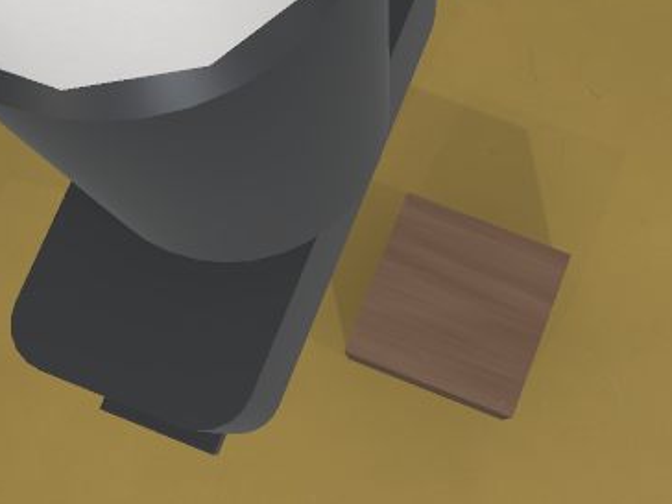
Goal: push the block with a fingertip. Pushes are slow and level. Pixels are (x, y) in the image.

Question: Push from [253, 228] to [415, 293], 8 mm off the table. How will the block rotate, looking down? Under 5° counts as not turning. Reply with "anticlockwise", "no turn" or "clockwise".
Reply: no turn
